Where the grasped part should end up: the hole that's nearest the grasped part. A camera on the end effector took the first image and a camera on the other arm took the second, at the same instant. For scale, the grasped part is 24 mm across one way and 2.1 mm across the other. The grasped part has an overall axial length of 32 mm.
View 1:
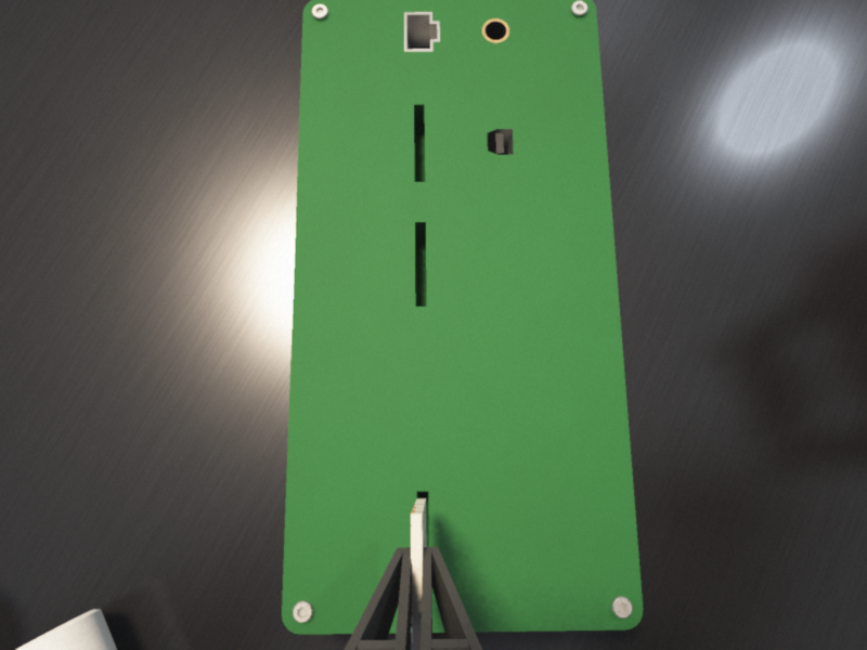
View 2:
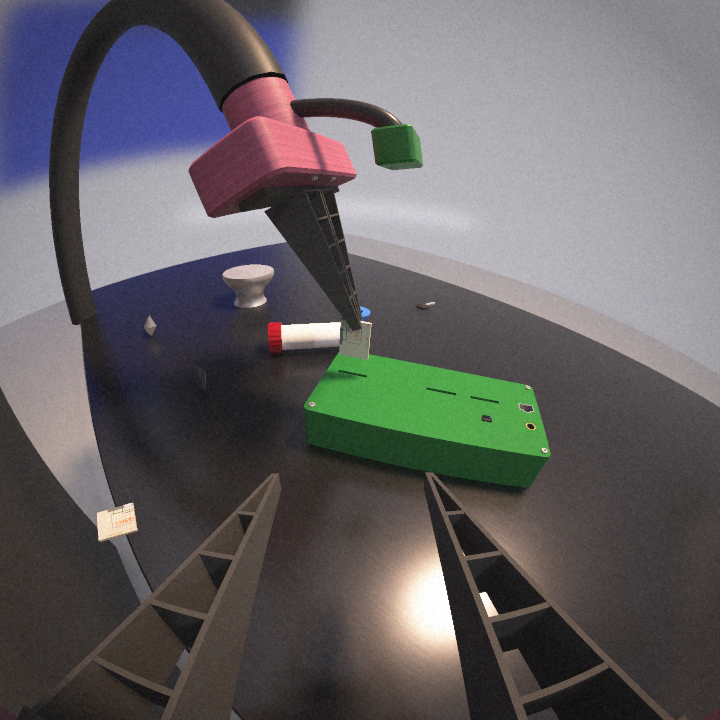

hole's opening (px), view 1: x=423, y=541
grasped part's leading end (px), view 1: x=421, y=552
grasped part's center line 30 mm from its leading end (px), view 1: x=417, y=581
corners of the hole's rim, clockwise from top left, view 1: x=416, y=491, x=428, y=491, x=429, y=592, x=417, y=592
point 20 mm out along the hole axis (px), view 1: x=421, y=555
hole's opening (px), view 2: x=352, y=373
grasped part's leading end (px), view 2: x=353, y=356
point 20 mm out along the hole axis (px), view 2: x=353, y=353
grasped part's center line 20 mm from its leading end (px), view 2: x=355, y=334
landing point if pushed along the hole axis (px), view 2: x=352, y=373
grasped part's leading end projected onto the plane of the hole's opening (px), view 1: x=423, y=540
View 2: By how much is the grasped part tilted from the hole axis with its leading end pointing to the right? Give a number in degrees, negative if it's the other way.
0
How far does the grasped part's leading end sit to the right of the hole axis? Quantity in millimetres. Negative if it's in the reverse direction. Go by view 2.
0
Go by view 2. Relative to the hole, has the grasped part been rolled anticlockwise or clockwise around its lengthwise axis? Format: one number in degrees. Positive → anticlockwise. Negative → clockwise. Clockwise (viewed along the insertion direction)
0
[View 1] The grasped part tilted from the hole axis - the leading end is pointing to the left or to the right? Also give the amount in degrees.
0°
